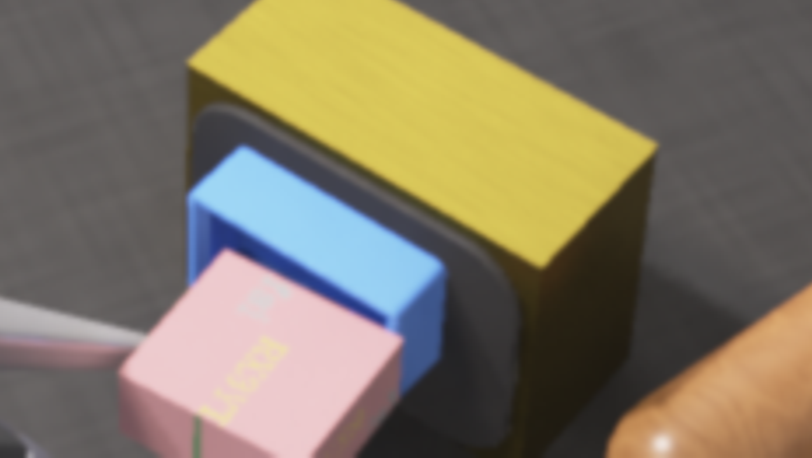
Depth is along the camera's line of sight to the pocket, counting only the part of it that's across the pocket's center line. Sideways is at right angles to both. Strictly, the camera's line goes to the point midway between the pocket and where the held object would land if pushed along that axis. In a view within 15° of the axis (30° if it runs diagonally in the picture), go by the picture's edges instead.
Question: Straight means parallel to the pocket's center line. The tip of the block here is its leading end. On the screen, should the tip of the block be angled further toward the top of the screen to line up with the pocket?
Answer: No
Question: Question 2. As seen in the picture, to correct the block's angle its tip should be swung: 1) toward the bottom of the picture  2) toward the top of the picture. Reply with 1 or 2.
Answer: 1
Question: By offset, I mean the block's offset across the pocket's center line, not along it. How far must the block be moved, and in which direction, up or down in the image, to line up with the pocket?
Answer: 6 mm up
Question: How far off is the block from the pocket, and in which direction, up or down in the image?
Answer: 6 mm down
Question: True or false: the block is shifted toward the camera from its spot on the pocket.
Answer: True
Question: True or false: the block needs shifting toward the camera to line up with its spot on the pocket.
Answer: False
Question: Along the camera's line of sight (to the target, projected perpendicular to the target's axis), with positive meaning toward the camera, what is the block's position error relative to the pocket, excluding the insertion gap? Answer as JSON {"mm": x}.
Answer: {"mm": 3}
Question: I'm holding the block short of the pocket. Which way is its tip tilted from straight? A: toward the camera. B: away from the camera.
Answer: B
